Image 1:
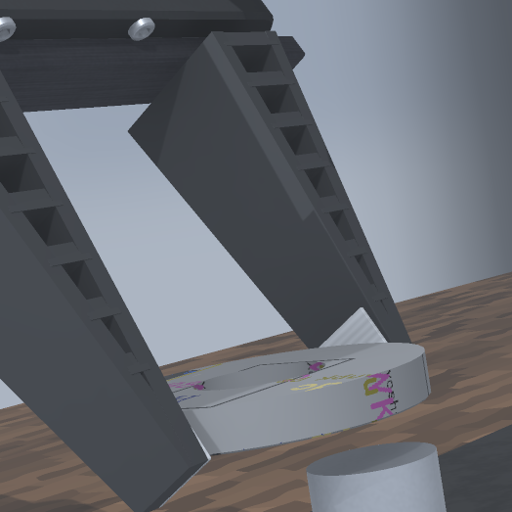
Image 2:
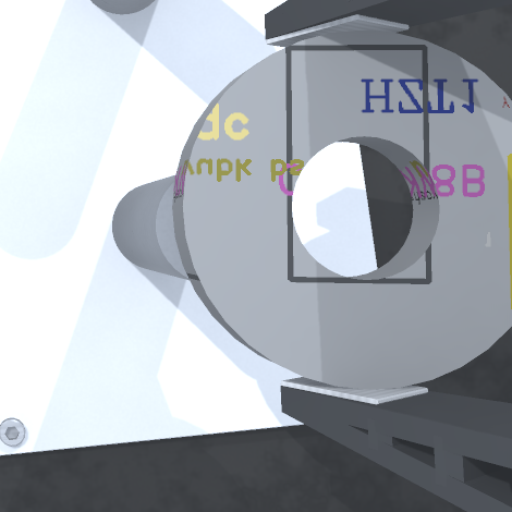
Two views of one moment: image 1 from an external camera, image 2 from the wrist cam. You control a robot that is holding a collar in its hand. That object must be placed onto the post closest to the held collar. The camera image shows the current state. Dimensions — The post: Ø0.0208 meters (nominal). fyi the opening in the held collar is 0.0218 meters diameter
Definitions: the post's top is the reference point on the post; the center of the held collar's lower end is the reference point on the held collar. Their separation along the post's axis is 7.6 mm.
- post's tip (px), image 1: (371, 458)
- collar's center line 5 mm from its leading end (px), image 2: (358, 208)
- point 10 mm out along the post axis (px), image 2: (235, 225)
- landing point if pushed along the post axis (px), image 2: (322, 210)
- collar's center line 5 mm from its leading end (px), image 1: (261, 387)
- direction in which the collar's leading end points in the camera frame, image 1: [0.15, 0.99, -0.01]
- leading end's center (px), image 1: (266, 418)
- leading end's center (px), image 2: (343, 209)
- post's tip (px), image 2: (216, 225)
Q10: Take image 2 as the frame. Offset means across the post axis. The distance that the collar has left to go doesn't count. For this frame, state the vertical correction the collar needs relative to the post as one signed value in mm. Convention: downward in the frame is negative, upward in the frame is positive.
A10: -1.8 mm
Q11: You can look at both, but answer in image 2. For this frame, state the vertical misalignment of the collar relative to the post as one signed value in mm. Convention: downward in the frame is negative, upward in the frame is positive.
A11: +1.8 mm
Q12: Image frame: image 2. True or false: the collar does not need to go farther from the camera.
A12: True
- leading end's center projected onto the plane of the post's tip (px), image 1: (273, 464)
